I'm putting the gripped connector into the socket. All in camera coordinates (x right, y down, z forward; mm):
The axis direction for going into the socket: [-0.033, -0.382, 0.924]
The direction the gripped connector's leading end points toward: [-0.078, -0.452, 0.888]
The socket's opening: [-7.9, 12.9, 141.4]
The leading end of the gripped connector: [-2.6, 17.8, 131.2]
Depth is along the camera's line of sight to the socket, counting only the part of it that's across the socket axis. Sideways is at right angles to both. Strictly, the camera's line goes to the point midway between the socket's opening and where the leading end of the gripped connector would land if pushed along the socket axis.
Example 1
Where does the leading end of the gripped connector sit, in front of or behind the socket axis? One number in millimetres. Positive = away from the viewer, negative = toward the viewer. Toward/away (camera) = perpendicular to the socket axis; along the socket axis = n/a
+0.6
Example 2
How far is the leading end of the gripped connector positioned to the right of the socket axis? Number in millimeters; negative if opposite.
+4.9
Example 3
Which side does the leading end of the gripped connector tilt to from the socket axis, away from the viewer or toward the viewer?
Toward
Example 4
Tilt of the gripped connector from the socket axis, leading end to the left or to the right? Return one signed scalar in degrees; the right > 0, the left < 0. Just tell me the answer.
-3
